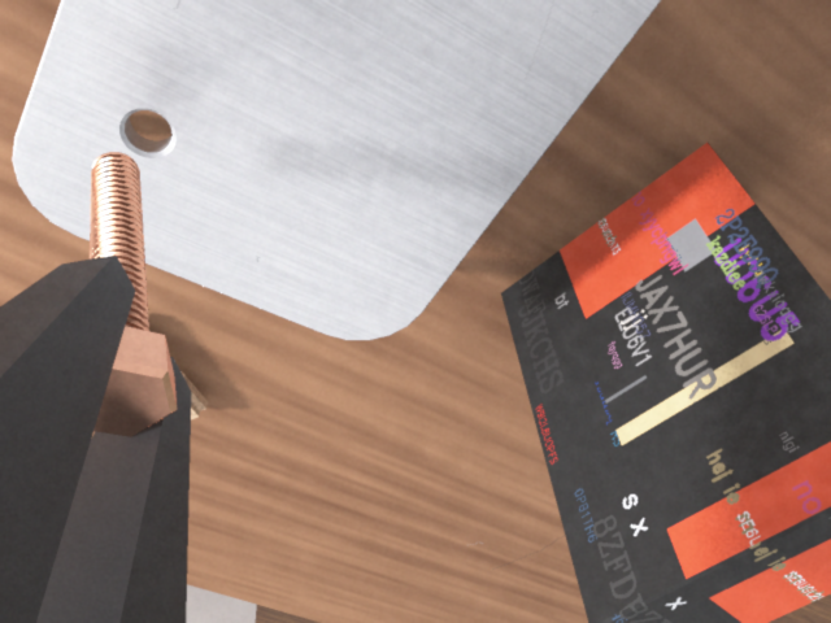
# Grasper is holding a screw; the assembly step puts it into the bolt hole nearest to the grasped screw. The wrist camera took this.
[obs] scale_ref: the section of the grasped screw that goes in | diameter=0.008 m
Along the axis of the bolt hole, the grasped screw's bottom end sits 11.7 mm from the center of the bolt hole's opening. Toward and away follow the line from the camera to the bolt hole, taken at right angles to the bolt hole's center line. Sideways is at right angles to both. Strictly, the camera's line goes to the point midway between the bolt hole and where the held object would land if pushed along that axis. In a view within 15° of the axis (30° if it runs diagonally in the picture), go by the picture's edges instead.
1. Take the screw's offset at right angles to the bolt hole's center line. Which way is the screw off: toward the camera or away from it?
Away from the camera, 2.7 mm.
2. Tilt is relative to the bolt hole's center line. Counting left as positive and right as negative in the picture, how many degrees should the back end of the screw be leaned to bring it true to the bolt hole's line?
11°
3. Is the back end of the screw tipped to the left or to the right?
right
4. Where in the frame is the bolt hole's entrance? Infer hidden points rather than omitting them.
(147, 133)
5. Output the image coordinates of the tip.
(115, 170)
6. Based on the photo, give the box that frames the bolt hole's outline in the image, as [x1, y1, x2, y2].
[123, 112, 171, 154]
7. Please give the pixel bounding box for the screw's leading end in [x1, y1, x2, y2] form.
[91, 150, 139, 189]
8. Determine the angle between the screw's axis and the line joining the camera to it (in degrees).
31 degrees
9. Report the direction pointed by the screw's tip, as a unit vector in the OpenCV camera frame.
[-0.28, -0.64, 0.71]
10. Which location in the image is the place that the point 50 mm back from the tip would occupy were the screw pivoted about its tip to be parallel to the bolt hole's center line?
(31, 368)
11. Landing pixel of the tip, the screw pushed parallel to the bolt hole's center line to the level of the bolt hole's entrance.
(129, 139)
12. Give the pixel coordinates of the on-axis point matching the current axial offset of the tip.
(135, 164)
